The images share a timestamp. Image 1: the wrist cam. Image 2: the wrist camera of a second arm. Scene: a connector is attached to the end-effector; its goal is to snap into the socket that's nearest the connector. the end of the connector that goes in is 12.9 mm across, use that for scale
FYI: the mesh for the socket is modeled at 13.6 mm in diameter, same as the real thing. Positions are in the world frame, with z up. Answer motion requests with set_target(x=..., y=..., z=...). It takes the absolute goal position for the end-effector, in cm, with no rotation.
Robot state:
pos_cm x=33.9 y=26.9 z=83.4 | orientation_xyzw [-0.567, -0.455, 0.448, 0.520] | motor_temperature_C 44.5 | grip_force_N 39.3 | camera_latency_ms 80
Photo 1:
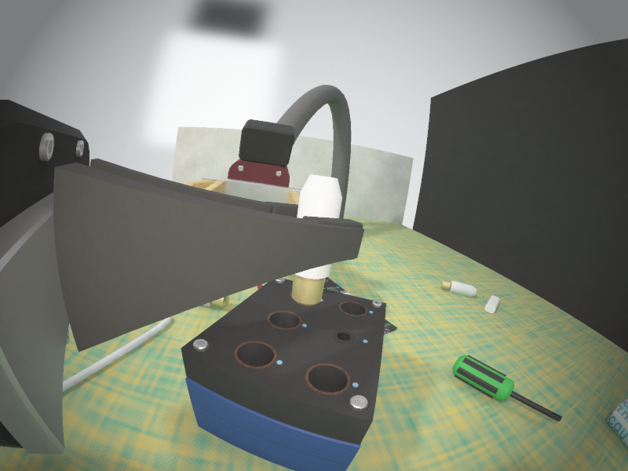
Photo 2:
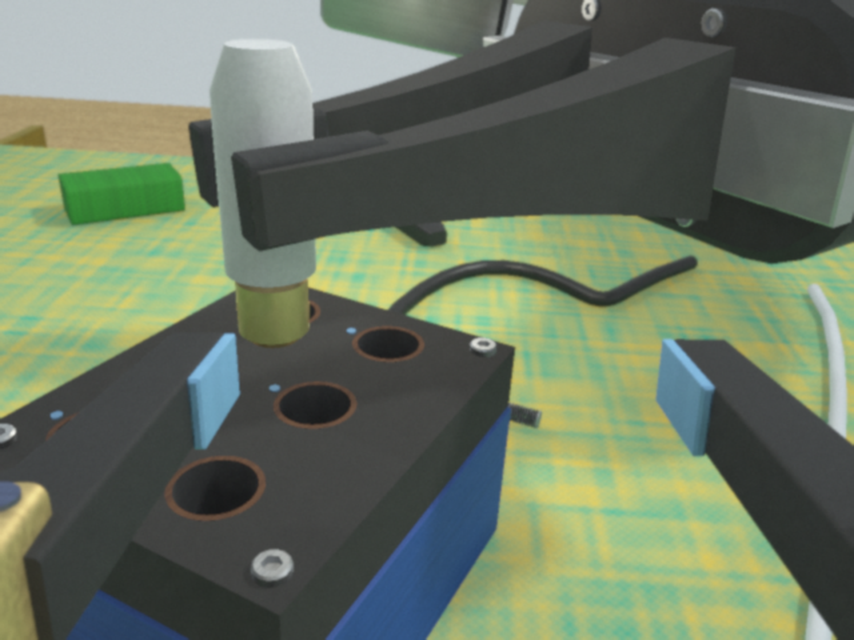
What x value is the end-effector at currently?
33.9

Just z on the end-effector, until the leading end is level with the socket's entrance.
set_target(x=33.9, y=26.9, z=82.2)
